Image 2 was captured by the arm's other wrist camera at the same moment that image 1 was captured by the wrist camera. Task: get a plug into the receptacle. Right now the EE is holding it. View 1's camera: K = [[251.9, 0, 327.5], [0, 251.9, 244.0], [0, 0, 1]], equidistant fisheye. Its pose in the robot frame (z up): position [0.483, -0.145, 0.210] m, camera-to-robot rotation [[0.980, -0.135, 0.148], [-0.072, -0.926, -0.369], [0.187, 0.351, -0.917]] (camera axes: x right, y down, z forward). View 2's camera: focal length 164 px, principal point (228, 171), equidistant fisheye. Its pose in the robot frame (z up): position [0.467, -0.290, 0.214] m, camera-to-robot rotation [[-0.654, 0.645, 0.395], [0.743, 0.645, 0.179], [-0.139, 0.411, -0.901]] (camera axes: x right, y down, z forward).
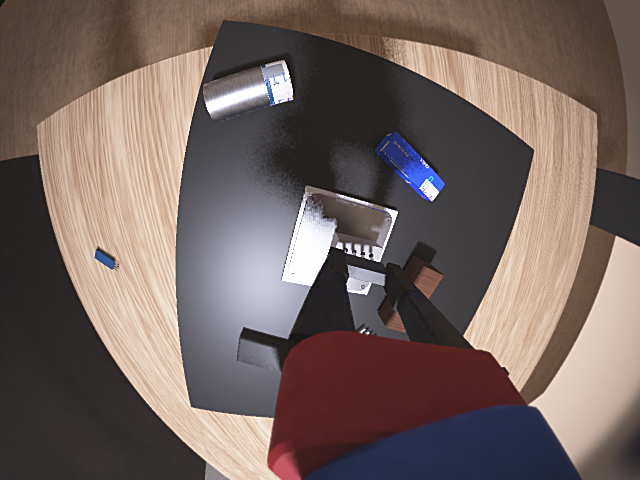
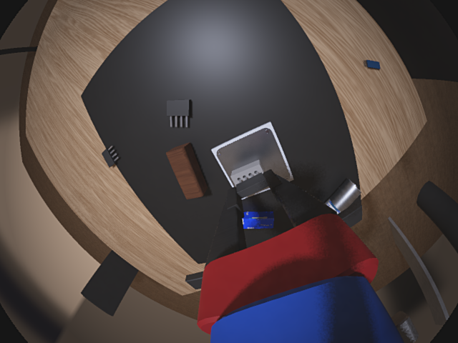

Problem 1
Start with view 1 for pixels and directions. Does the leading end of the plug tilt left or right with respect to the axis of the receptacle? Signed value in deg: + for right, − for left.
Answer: 10.1
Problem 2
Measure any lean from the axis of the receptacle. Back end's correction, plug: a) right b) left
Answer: a
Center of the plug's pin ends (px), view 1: (358, 255)
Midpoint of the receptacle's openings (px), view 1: (358, 253)
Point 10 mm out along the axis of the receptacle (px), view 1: (362, 257)
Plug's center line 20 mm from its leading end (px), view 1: (361, 265)
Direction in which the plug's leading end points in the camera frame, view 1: [-0.01, -0.32, 0.95]
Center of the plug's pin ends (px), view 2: (248, 176)
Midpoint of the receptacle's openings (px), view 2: (247, 176)
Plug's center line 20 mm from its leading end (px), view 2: (250, 183)
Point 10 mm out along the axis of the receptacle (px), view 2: (247, 179)
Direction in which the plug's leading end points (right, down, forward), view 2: [-0.01, -0.32, 0.95]
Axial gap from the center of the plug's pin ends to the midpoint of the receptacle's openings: 5 mm
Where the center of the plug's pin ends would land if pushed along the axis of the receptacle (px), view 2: (248, 175)
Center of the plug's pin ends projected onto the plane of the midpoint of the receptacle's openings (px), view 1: (356, 253)
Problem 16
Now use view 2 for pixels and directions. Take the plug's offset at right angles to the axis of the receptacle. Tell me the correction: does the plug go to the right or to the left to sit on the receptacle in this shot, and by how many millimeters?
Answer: To the left, 1 millimeter
